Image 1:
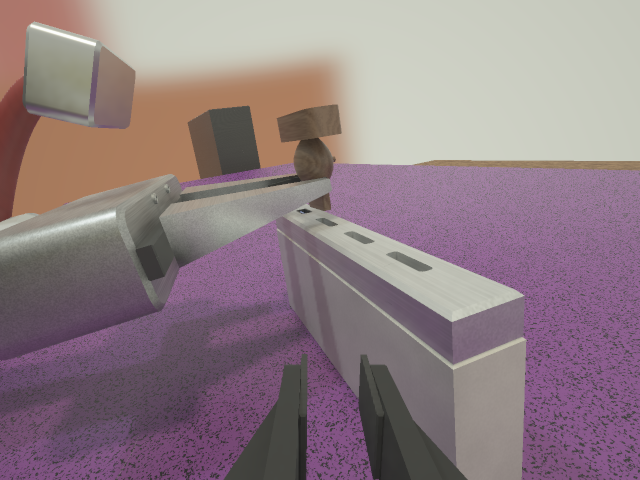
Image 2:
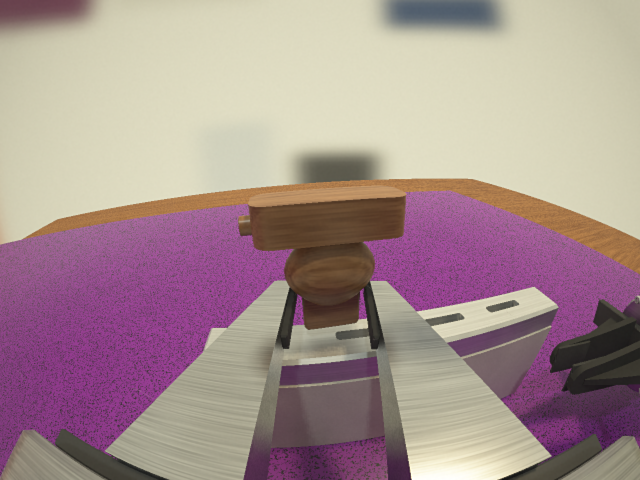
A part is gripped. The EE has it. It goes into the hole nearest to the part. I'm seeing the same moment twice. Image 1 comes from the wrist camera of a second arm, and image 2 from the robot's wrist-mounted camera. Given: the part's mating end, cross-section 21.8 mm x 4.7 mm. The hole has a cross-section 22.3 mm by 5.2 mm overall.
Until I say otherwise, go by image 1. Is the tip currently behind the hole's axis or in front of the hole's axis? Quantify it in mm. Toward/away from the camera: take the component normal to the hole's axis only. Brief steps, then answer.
Image 1: tip at (320, 208), hole at (326, 221)
Image 2: tip at (331, 323), hole at (362, 332)
Let g be the gap along the axis, d the offset away from image 1's camera, and s the offset to the right in image 1
s ≈ -2.3 mm
In image 1 it looks 8.2 mm out along the axis: 0.97 g + 0.24 d = 8.2
In image 2 it looks -12.6 mm across the axis (right is positive): -1.0 d + 0.07 s = -12.6
Solving: g = 5.4 mm, d = 12.4 mm
Answer: 12.4 mm behind
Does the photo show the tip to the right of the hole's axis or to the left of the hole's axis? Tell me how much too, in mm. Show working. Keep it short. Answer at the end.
Tip at (320, 208), hole at (326, 221)
Gap along the axis ≈ 5.3 mm
Pushed straight in, it lands at (321, 217)
Its miss has a component of 4.2 px to the left
Scale that way ≈ 1.82 px/mm
Offset = 4.2 / 1.82 = 2.3 mm
Answer: 2.3 mm left
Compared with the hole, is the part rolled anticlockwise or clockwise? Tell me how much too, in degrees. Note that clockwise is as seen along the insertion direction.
4° anticlockwise
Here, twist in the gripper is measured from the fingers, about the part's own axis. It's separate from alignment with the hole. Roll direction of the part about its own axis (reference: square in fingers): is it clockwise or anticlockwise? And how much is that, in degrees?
11° anticlockwise
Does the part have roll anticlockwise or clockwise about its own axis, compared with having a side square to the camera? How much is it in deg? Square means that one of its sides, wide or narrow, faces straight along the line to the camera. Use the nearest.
23° anticlockwise
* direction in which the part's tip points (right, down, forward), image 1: [0.16, 0.95, 0.28]
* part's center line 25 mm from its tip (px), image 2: (330, 268)
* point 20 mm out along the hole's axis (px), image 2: (365, 292)
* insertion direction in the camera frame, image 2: [0.03, 0.93, 0.37]
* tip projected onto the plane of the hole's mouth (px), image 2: (331, 333)
